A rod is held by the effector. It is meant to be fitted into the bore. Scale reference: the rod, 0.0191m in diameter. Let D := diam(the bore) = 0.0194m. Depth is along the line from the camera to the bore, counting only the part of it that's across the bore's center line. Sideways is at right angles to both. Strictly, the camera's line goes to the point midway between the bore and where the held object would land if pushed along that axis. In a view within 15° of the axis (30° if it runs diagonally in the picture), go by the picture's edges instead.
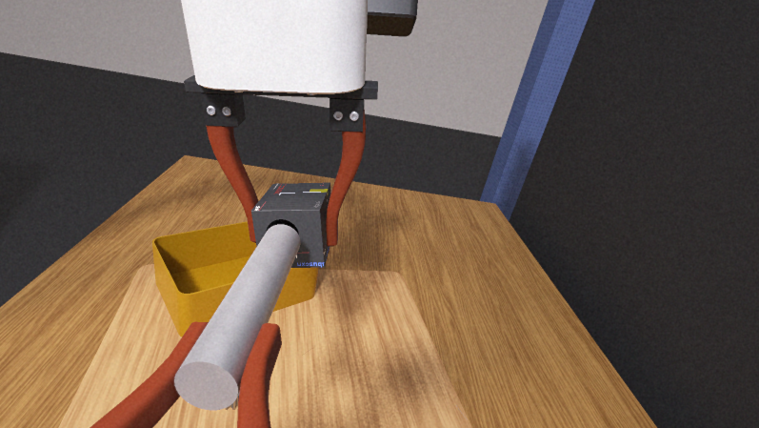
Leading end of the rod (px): (282, 241)
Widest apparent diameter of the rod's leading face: 37 px
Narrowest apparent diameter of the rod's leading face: 32 px
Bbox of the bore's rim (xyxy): [266, 219, 299, 249]
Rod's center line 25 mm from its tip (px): (270, 264)
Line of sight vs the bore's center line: 29°
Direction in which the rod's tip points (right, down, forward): [0.05, -0.39, 0.92]
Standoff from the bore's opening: 19.9 mm
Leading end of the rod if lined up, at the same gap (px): (273, 250)
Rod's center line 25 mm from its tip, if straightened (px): (270, 264)
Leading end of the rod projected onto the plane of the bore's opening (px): (290, 225)

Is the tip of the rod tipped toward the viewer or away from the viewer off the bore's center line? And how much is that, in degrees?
0°

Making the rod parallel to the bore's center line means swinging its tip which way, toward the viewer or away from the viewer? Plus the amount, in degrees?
0°

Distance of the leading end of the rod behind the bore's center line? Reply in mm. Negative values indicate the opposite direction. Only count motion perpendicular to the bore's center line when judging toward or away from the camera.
-7.5

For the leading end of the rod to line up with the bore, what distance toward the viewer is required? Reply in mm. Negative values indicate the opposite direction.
-7.5
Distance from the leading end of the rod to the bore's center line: 7.7 mm
